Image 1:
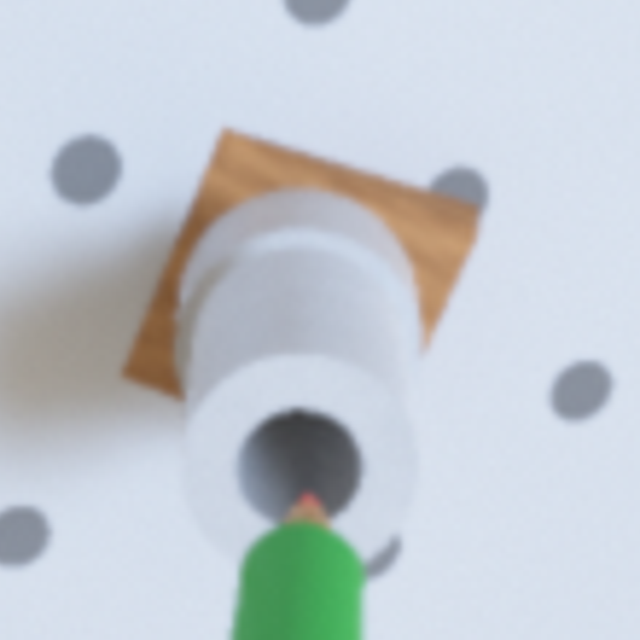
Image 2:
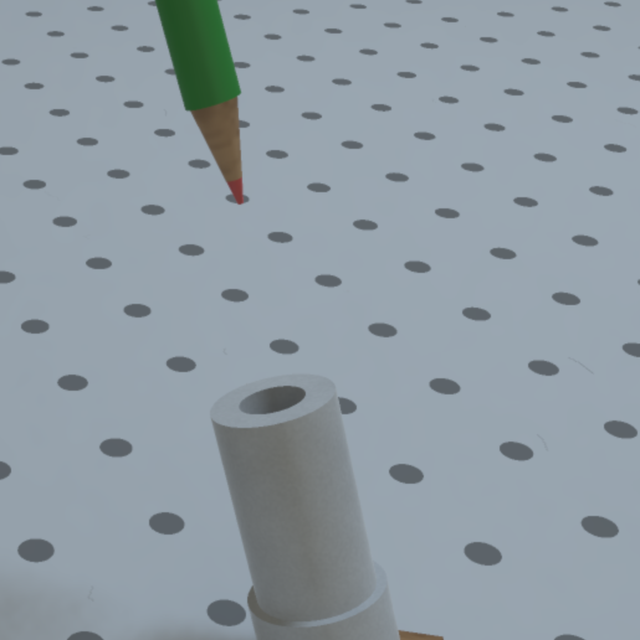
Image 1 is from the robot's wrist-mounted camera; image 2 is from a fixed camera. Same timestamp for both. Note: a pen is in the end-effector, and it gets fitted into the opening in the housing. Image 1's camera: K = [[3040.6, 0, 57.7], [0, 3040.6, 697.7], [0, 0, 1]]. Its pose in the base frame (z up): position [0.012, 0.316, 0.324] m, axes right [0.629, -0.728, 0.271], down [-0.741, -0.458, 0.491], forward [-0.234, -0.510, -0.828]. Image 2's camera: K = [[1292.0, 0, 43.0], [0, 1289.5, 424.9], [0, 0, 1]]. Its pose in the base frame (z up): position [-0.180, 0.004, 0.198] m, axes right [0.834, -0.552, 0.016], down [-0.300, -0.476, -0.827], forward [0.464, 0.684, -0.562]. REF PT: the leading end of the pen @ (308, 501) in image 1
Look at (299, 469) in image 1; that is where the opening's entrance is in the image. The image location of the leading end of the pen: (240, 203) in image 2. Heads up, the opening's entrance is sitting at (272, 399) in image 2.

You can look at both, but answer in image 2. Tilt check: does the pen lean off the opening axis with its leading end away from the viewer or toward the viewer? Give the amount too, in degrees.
0.0°

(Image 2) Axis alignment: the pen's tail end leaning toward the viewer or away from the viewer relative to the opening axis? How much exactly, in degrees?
0.0°

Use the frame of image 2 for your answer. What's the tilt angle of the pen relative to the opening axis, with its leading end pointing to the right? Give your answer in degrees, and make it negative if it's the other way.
2.1

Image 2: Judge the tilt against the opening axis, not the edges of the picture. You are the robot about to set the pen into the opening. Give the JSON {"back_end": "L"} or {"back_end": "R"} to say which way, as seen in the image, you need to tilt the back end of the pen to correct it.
{"back_end": "R"}

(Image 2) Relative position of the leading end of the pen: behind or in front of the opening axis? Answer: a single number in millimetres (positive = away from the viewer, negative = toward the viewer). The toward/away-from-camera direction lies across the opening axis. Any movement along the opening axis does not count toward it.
8.9

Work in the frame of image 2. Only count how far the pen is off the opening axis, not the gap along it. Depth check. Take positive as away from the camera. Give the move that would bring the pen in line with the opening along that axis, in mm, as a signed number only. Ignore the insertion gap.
-8.9
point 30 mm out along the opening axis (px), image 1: (300, 572)
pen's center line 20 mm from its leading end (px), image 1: (301, 581)
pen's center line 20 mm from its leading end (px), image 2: (212, 99)
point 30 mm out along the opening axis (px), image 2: (237, 252)
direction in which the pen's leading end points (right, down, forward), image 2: [0.31, 0.89, 0.34]
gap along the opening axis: 36.5 mm
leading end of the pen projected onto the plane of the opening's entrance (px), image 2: (281, 380)
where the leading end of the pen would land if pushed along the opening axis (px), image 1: (306, 381)
